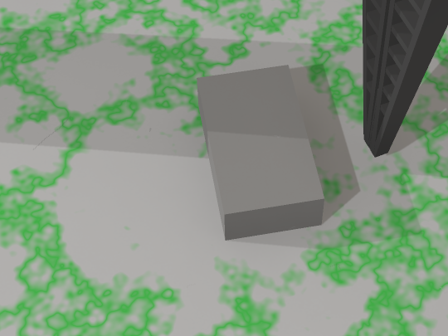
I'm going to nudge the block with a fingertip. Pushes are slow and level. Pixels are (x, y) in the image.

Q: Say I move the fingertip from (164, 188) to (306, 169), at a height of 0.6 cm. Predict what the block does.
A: It slides, and turns counterclockwise by about 45° (seen from above).
